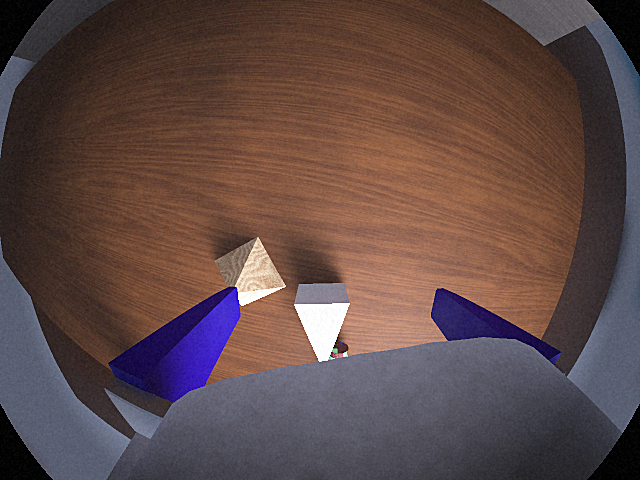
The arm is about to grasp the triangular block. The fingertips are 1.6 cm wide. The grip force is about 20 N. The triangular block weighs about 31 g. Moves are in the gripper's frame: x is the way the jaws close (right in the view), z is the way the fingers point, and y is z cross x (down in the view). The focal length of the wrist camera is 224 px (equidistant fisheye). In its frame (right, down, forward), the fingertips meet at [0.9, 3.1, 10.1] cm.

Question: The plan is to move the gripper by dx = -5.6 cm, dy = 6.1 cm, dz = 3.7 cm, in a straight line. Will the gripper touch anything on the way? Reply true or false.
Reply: true

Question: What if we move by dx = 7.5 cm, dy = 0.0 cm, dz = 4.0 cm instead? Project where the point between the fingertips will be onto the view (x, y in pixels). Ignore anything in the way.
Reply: [439, 274]

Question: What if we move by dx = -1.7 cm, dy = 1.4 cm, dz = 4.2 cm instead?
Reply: [308, 294]

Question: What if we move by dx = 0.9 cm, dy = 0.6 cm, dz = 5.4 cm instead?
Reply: [345, 276]

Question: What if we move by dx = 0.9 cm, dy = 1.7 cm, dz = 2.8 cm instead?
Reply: [348, 309]
